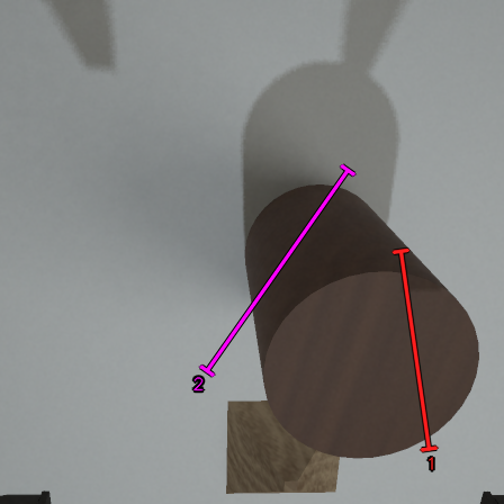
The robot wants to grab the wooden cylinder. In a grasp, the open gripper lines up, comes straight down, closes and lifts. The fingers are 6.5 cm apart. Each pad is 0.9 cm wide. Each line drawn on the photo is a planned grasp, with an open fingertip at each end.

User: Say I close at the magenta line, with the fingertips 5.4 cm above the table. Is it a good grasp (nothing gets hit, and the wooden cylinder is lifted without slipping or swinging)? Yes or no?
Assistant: No
